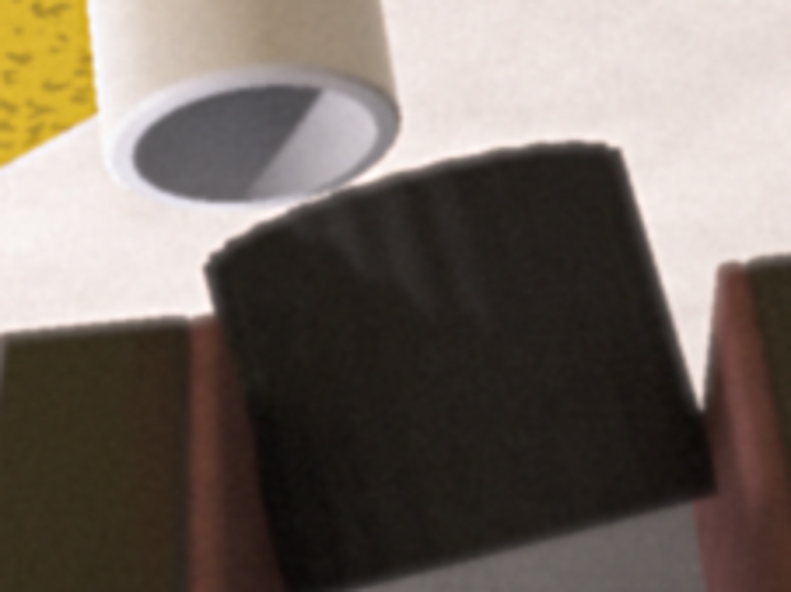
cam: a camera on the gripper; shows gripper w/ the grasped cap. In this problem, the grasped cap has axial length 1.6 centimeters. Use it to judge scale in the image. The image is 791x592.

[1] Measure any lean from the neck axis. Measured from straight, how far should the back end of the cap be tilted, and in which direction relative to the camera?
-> 14°, toward the camera

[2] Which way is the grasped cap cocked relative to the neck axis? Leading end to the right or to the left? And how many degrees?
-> 6° left

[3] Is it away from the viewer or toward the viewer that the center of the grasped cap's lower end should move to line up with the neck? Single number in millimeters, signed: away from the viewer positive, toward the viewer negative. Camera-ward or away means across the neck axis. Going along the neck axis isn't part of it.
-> -1.8

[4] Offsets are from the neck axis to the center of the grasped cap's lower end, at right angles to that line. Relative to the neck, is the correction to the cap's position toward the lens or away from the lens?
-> Toward the lens

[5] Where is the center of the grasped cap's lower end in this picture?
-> (411, 216)

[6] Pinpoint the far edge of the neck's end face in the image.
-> (269, 211)

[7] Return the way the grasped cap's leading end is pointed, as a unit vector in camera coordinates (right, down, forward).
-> [-0.25, -0.95, 0.19]

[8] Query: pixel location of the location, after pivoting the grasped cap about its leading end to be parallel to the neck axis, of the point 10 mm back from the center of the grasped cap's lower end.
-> (445, 414)

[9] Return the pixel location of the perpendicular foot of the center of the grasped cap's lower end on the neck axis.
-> (264, 222)

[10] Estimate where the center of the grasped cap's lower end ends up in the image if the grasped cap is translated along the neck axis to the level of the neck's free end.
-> (399, 142)
